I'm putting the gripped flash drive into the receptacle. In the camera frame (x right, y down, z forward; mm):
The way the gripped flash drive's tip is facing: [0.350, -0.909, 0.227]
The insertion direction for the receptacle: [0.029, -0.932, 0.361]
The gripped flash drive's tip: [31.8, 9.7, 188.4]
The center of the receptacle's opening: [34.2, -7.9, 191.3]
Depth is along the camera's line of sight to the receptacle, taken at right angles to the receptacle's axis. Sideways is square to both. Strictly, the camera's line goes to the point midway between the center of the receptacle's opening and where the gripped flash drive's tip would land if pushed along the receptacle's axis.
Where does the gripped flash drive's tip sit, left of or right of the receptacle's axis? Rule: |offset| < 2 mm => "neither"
Left
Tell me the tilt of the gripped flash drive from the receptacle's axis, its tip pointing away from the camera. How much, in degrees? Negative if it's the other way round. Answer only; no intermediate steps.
-4
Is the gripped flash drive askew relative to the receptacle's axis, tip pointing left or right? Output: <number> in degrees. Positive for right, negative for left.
20
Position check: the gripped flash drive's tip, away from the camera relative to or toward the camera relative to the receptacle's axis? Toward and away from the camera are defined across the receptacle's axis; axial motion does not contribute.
Away
